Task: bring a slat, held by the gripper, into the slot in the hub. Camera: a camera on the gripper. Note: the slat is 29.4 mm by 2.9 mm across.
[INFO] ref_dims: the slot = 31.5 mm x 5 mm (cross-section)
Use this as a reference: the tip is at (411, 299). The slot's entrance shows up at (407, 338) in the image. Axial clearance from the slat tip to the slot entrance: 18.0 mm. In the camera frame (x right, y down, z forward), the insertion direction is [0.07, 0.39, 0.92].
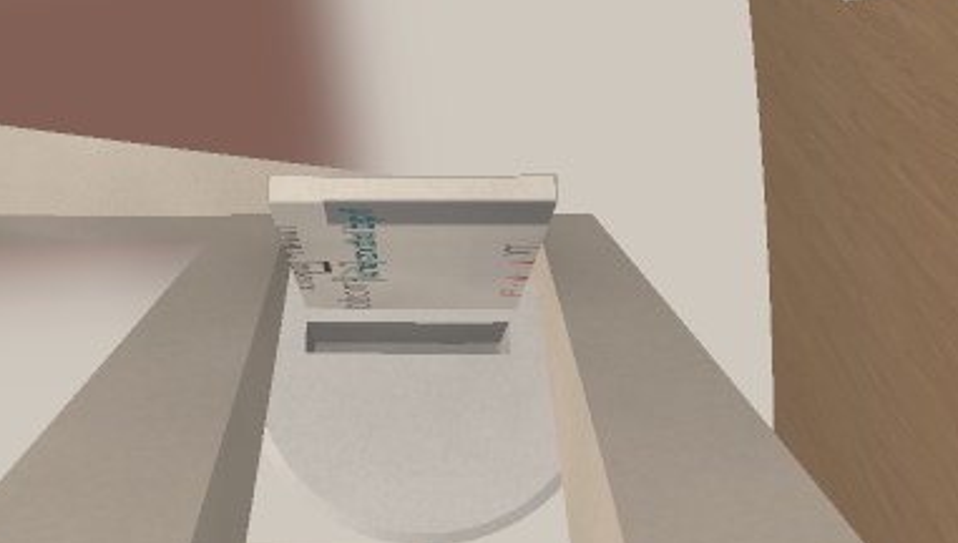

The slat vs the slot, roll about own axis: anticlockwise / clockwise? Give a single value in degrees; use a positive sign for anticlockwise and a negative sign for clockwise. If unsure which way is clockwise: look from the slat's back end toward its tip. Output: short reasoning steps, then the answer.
Across its tip, its midline runs from (307, 298) to (515, 299)
Matched to the slot, that would run from (307, 298) to (515, 299)
So it's rolled about 0°
Answer: 0
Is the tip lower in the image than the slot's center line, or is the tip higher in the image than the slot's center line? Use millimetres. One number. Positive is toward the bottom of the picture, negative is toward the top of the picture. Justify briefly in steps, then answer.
Tip at (411, 299), slot at (407, 338)
Gap along the axis ≈ 18.0 mm
Pushed straight in, it lands at (410, 322)
Its miss has a component of 15.3 px toward the top of the picture
Scale that way ≈ 6.33 px/mm
Offset = 15.3 / 6.33 = 2.4 mm
Answer: -2.4
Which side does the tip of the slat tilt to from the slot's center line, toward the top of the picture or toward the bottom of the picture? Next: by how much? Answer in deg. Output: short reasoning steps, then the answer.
Tip at (411, 299)
50 mm back along its center line: (412, 189)
If it were straight, that would be at (416, 200)
The difference has a component of 11.0 px toward the top of the picture
At about 9.48 px/mm, that's 11.0 / 9.48 = 1.2 mm
Its back end leans asin(1.2 / 50) = 1° that way, so its tip points toward the bottom of the picture
Answer: down, 1°
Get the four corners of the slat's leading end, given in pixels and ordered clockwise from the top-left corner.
(307, 288), (515, 289), (516, 309), (306, 308)
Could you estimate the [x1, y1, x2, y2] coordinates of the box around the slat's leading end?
[306, 288, 516, 309]
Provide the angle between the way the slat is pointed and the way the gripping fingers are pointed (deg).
42°
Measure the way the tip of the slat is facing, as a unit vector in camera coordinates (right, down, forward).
[0.08, 0.41, 0.91]
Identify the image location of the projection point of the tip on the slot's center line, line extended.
(408, 316)
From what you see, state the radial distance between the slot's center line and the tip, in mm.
2.5 mm
